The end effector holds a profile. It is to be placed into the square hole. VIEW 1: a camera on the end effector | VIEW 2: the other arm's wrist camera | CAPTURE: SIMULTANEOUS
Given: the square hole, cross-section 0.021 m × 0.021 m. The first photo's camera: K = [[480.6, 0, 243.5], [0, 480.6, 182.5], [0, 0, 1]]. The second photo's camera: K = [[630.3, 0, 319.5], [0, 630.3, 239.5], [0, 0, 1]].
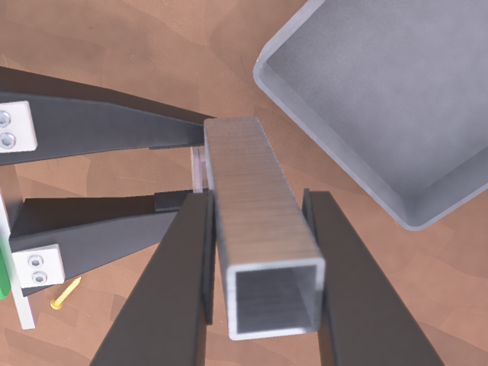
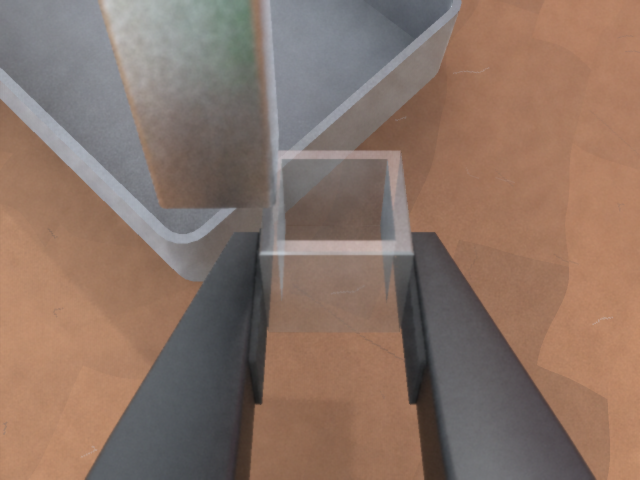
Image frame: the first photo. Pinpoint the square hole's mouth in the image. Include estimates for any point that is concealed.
[228, 183]
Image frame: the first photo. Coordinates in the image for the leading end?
[231, 143]
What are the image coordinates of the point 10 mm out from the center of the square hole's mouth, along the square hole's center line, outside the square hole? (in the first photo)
[231, 195]
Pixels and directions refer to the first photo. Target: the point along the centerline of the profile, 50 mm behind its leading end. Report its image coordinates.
[250, 210]
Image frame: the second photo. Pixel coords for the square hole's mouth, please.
[335, 197]
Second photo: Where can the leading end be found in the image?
[221, 166]
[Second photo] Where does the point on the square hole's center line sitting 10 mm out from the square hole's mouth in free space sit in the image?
[336, 157]
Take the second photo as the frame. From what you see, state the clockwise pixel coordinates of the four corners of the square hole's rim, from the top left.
[281, 159], [387, 159], [395, 240], [276, 240]
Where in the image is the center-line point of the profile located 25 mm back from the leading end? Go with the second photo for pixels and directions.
[201, 46]
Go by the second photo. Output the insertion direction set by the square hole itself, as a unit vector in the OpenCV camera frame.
[0.00, 0.64, 0.77]
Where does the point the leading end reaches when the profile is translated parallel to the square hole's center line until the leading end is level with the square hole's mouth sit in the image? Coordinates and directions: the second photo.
[226, 194]
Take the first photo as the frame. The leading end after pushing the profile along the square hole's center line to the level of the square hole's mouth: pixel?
[229, 136]
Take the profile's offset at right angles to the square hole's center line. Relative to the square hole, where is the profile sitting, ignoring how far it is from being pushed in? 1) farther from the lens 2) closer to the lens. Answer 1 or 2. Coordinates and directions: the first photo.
2
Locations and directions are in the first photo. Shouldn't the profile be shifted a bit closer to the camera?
No
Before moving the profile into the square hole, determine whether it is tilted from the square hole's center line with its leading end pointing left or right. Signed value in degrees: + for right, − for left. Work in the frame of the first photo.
1
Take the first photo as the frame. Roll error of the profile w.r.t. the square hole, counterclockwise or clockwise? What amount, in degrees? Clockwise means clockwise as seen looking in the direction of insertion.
Counterclockwise, 1°
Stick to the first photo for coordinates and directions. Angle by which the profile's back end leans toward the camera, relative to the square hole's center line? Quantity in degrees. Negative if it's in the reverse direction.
0
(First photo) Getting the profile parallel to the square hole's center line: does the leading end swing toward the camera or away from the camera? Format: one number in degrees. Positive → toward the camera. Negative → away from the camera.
0
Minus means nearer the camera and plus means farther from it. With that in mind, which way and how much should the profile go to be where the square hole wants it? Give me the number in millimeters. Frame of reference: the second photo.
-3 mm
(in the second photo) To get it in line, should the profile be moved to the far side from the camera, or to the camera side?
To the camera side, 3 mm.
